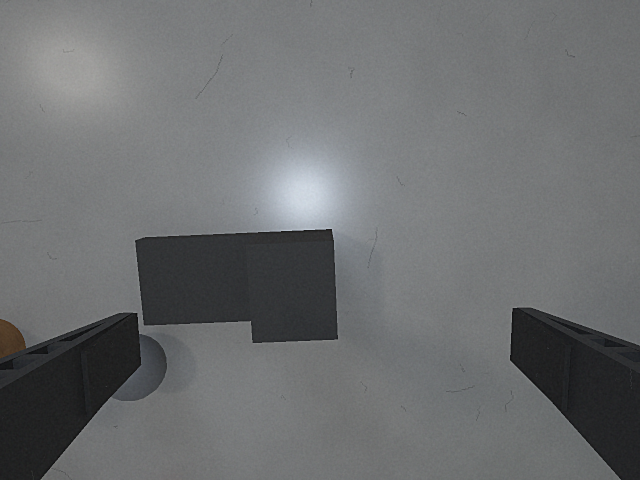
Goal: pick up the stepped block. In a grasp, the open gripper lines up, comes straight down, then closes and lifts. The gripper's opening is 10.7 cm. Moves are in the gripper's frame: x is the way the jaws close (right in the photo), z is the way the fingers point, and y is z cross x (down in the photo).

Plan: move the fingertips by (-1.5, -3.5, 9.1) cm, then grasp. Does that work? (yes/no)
no

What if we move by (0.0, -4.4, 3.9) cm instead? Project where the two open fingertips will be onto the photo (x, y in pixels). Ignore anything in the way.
(173, 181) and (471, 177)

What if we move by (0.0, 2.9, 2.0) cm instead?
(168, 399) and (483, 396)

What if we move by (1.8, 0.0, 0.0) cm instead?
(203, 338) and (575, 333)

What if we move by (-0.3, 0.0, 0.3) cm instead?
(132, 335) and (495, 331)

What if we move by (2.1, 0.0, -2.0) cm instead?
(194, 366) and (630, 360)

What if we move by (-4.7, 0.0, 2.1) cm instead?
(25, 318) and (344, 313)

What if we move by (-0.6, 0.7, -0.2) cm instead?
(119, 363) and (492, 359)

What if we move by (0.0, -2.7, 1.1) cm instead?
(147, 242) and (498, 237)
